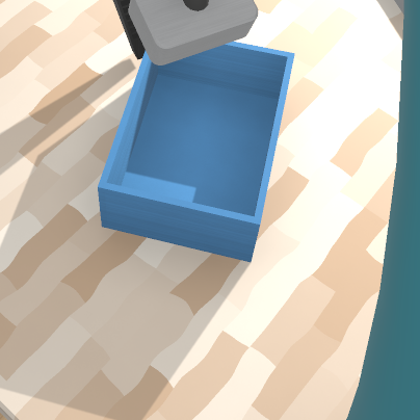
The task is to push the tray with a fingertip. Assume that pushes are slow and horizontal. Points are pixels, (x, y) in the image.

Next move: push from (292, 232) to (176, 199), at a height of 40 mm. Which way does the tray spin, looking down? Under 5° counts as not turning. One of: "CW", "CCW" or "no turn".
CW
